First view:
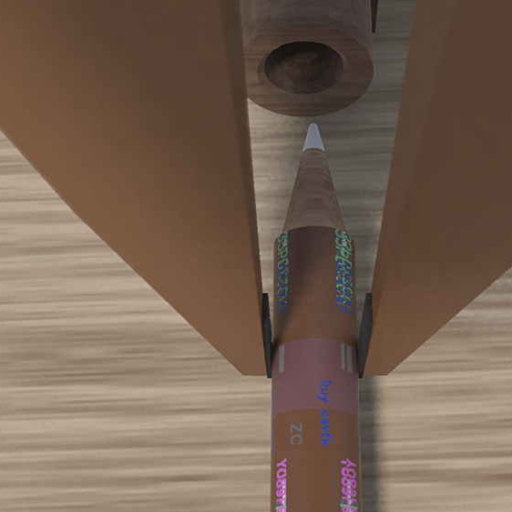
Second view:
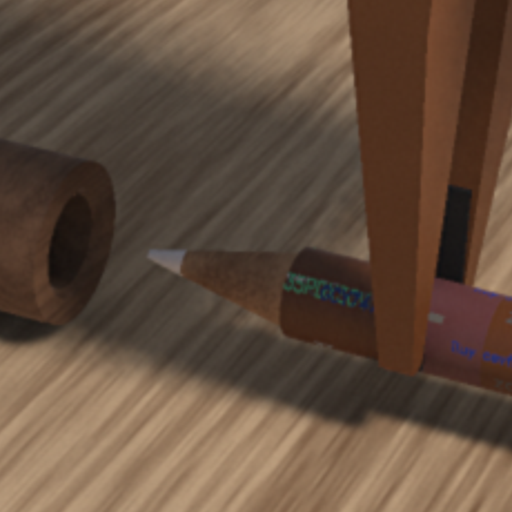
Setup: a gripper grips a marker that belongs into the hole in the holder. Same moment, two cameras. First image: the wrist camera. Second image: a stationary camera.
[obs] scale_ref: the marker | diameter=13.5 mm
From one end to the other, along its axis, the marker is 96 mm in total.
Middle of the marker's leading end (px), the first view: (313, 125)
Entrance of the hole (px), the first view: (304, 74)
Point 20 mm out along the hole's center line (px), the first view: (304, 167)
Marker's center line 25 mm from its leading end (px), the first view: (314, 251)
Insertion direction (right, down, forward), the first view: [0.00, -0.93, 0.37]
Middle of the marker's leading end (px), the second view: (150, 254)
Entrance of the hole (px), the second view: (75, 243)
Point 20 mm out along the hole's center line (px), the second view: (196, 274)
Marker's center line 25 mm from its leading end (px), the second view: (304, 293)
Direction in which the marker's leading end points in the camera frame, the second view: [-0.92, -0.24, 0.32]
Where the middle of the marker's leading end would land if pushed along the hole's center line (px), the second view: (81, 236)
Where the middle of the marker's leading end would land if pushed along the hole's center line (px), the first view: (313, 72)
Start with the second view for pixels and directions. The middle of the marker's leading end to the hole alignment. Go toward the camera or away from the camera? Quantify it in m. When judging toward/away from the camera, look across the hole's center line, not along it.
0.0012 m toward
